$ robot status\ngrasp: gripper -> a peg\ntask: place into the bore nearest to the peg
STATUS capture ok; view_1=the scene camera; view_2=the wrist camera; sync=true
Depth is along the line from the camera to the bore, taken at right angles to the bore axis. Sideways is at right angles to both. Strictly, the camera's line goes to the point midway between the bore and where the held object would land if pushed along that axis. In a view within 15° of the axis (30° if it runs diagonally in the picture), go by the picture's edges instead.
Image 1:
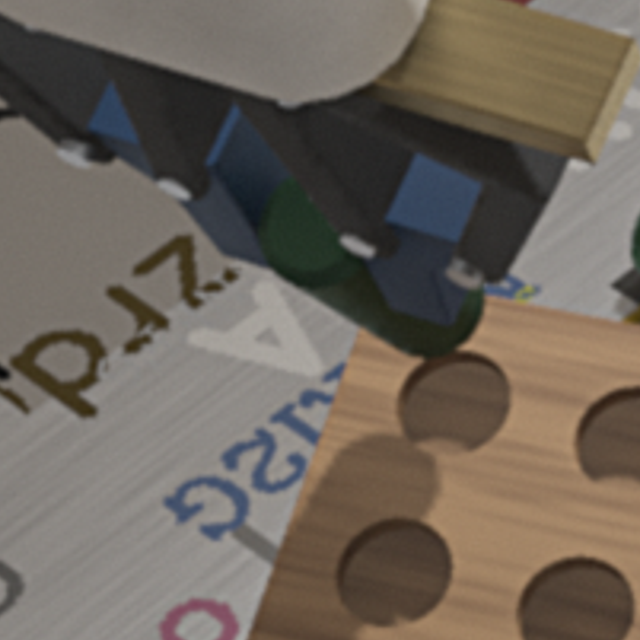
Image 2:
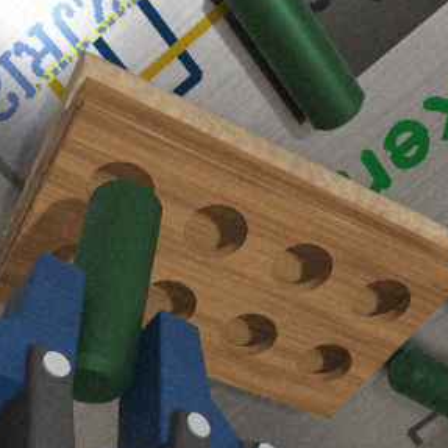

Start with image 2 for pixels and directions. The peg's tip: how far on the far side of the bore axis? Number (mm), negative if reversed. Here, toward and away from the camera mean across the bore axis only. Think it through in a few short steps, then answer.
Image 2: tip at (127, 201), bore at (120, 191)
Image 1: tip at (434, 305), bore at (453, 402)
Let g be the gap along the axis, d the offset away from image 2's camera, and s the offset to the right in image 2
s ≈ 1.6 mm
In image 2 it looks 2.1 mm out along the axis: 0.52 g + 0.86 d - 0.01 s = 2.1
In image 1 it looks 13.7 mm out along the axis: 0.48 g - 0.84 d - 0.25 s = 13.7
Solving: g = 16.4 mm, d = -7.4 mm
Answer: -7.4
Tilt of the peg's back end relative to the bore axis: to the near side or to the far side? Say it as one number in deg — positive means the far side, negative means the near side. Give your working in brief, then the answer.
Tip at (127, 201)
30 mm back along its center line: (104, 305)
If it were straight, that would be at (126, 283)
The difference has a component of 26.3 px to the far side
At about 3.91 px/mm, that's 26.3 / 3.91 = 6.7 mm
Its back end leans asin(6.7 / 30) = 13° that way, so its tip points to the near side
Answer: 13
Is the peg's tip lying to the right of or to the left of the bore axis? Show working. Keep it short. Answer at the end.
Tip at (127, 201), bore at (120, 191)
Gap along the axis ≈ 16.4 mm
Pushed straight in, it lands at (128, 165)
Its miss has a component of 6.5 px right
Scale that way ≈ 4.03 px/mm
Offset = 6.5 / 4.03 = 1.6 mm
Answer: right
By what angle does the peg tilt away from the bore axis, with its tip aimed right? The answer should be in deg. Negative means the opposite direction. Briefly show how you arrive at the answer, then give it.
Tip at (127, 201)
30 mm back along its center line: (104, 305)
If it were straight, that would be at (126, 283)
The difference has a component of 21.7 px left
At about 5.06 px/mm, that's 21.7 / 5.06 = 4.3 mm
Its back end leans asin(4.3 / 30) = 8° that way, so its tip points right
Answer: 8
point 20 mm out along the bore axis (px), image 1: (423, 341)
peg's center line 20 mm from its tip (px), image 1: (387, 273)
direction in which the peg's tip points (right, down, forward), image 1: [0.22, 0.18, 0.96]
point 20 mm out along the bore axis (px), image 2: (119, 236)
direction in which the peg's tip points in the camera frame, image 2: [0.13, -0.78, 0.62]
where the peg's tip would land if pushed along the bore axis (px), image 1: (459, 356)
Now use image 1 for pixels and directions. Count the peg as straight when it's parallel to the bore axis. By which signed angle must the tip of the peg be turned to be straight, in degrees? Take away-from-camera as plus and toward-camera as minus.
-10°
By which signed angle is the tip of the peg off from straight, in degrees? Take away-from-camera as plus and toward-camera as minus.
+10°
